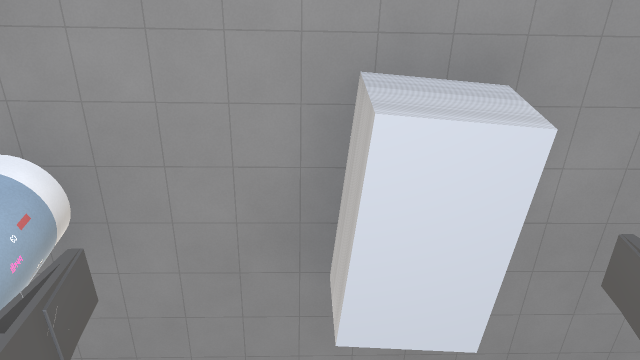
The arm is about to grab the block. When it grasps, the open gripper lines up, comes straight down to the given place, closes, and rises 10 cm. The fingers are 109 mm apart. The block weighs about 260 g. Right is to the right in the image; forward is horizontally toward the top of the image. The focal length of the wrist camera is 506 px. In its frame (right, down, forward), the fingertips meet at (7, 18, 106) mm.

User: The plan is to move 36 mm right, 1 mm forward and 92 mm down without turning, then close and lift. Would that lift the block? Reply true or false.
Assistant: true
